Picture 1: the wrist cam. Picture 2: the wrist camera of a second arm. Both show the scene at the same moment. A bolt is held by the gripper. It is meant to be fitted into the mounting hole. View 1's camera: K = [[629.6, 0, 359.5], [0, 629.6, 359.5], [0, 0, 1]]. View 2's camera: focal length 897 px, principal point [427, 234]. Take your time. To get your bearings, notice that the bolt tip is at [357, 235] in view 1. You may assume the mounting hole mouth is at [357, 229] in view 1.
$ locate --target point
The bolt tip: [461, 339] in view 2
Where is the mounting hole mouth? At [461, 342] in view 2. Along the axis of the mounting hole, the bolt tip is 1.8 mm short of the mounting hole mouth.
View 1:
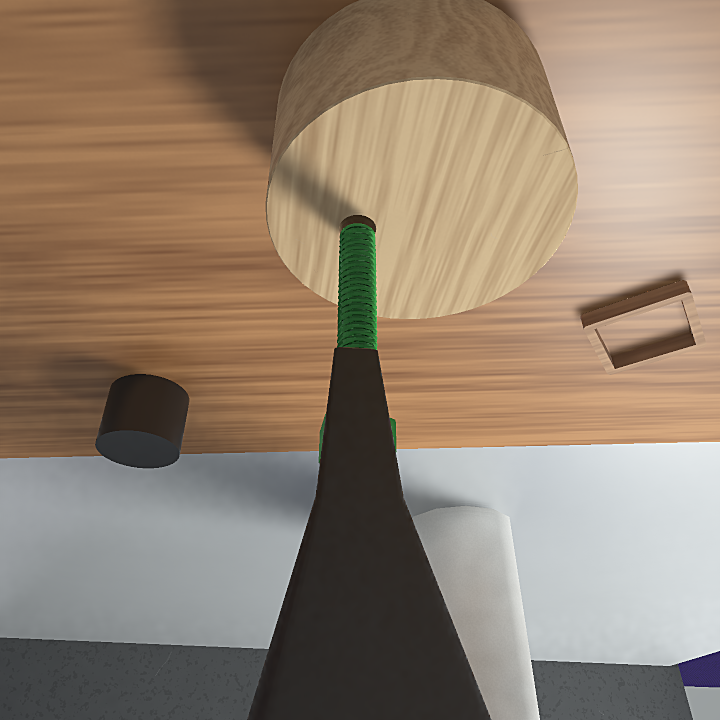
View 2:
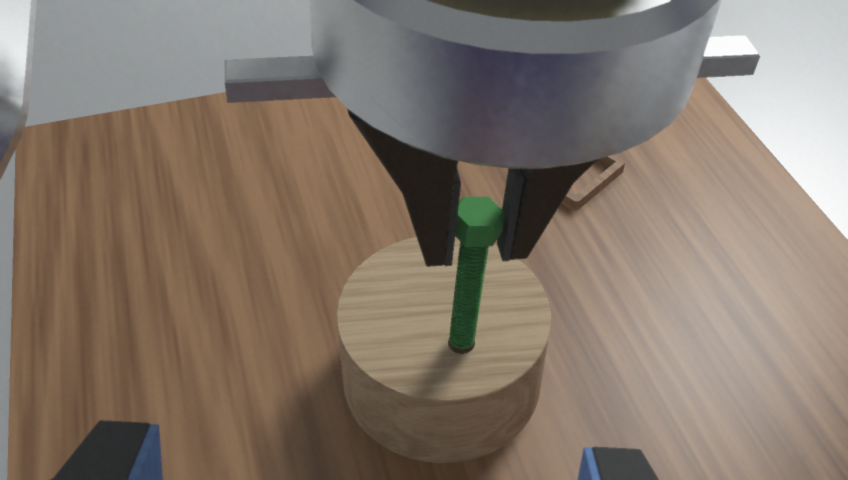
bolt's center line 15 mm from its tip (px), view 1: [357, 288]
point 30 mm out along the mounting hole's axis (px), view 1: [358, 336]
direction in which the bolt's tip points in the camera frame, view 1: [0.00, -0.84, 0.54]
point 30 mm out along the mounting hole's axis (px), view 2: [464, 276]
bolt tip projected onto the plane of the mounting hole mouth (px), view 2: [461, 342]
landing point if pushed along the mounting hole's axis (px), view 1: [357, 229]
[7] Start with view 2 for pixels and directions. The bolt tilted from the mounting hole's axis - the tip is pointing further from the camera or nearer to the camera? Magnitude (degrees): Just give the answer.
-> 1 degree nearer
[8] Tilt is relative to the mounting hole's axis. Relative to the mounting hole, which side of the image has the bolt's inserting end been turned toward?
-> Left
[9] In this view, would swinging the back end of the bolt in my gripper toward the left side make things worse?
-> No
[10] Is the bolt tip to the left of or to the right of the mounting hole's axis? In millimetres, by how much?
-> 0.1 mm right
